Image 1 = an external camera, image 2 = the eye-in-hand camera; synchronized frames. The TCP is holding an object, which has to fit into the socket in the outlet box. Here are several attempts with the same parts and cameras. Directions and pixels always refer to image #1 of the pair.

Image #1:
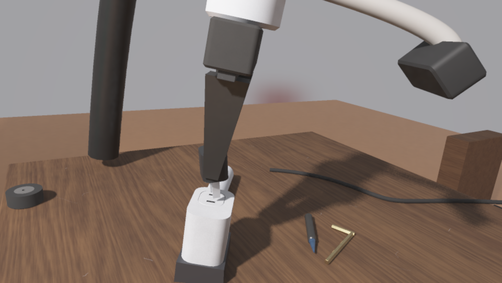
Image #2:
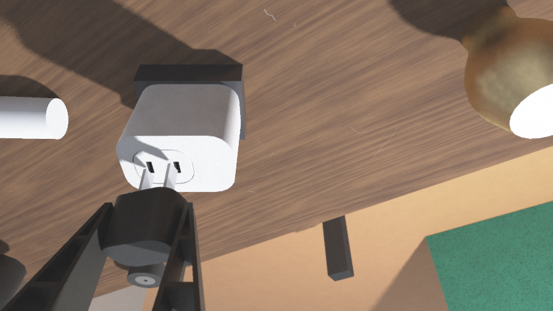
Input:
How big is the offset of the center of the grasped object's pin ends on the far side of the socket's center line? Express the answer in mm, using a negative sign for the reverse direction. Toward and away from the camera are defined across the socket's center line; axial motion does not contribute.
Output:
-0.2
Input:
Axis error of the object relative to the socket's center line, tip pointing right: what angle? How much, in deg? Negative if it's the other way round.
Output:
10.7
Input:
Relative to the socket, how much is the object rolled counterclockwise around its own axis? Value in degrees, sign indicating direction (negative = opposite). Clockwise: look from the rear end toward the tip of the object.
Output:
18.8
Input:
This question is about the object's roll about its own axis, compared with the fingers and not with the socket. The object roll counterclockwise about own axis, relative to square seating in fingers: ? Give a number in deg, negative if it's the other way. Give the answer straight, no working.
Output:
18.7
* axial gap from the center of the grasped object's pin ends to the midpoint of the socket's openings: 3.8 mm

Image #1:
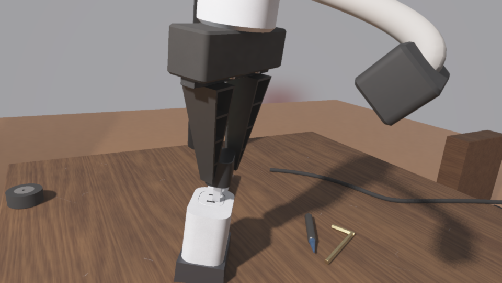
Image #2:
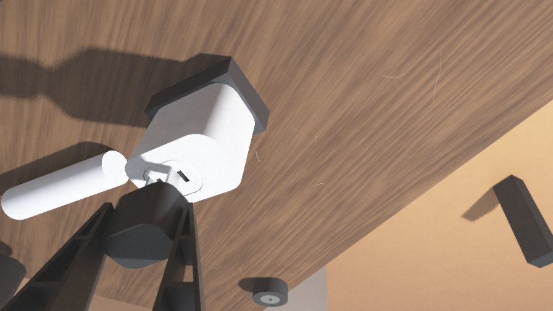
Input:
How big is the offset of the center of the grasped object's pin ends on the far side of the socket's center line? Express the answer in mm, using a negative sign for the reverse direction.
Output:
1.1
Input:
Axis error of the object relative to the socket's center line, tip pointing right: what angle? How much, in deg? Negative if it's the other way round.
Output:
1.7
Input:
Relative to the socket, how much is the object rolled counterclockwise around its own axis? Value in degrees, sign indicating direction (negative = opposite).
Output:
-1.4
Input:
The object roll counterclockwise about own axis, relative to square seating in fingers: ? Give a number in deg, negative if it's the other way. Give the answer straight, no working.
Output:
27.2
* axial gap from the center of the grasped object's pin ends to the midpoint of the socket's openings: 1.3 mm

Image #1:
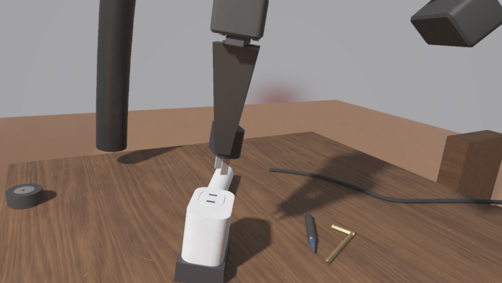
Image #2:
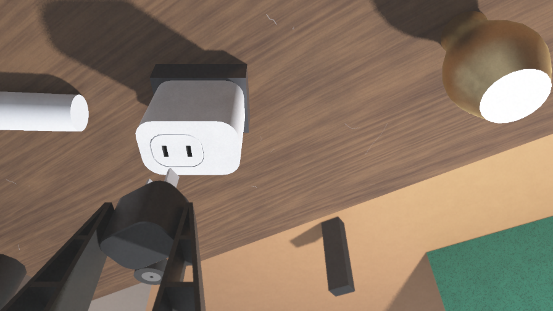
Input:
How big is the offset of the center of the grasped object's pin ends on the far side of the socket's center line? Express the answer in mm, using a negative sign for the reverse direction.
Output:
0.2
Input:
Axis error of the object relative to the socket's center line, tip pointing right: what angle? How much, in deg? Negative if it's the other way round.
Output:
-1.3
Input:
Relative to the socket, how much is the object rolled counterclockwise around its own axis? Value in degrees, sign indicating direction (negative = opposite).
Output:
30.1
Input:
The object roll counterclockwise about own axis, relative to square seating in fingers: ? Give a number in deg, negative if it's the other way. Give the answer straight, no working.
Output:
30.1
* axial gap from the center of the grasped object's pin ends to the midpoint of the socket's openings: 25.7 mm

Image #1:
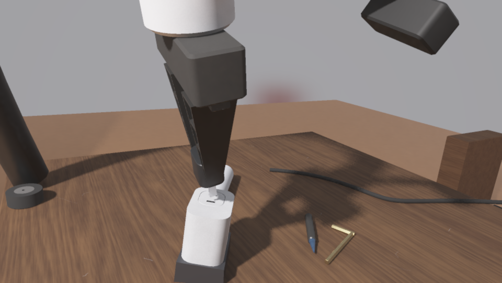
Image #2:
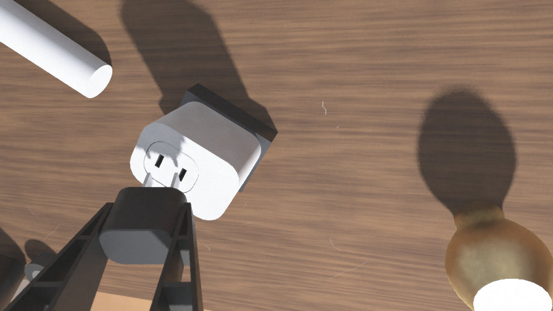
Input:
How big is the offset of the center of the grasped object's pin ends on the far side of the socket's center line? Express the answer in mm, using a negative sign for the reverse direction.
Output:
-0.5
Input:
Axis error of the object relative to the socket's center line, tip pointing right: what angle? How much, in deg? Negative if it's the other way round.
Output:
10.7
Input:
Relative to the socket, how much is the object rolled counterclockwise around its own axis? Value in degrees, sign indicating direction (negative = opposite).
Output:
27.8
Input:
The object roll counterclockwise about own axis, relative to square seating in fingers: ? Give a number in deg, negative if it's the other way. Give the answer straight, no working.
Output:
0.0
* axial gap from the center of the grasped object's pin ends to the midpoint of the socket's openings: 6.5 mm

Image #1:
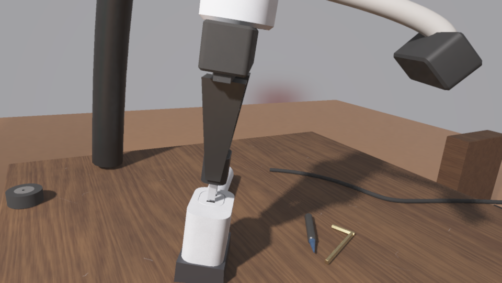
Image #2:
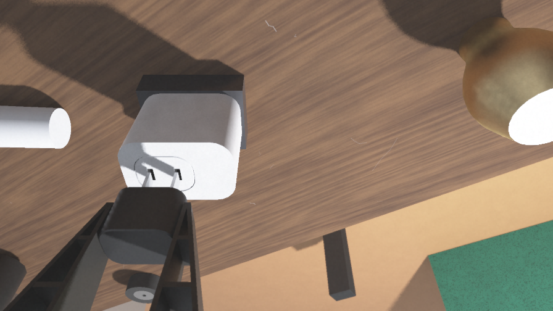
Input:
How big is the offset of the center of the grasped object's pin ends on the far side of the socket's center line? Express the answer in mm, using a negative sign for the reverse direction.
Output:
0.0
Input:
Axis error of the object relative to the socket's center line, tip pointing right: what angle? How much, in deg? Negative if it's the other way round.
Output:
0.0
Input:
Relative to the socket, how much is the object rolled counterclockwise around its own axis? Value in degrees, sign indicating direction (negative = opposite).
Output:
0.0
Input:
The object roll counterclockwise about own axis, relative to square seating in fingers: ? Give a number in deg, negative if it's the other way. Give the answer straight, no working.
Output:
0.0
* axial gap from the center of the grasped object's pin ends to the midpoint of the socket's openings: 1.7 mm
